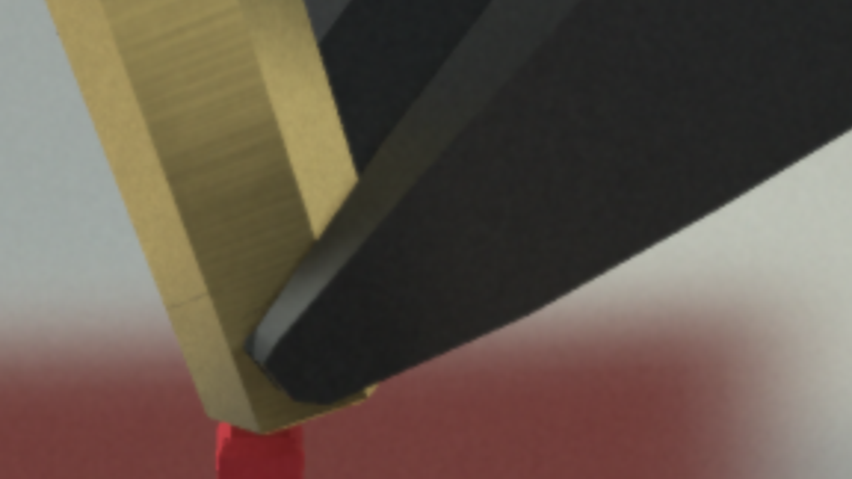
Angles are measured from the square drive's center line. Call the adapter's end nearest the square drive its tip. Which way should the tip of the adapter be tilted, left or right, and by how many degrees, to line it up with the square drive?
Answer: Left, 19.1 degrees
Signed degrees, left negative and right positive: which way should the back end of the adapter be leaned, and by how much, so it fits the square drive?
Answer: +19.1°
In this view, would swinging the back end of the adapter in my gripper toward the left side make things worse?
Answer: Yes
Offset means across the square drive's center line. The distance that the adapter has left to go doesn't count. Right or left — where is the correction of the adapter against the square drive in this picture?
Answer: Left
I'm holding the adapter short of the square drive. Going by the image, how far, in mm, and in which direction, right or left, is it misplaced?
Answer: 3.5 mm, right
